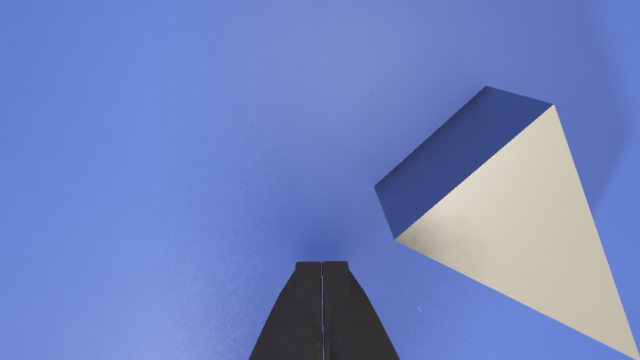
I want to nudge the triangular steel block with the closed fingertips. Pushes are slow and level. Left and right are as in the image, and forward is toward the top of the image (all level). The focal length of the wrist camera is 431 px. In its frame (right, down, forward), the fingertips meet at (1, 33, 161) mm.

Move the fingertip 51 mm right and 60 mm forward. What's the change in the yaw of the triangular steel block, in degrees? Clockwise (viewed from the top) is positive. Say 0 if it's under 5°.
64
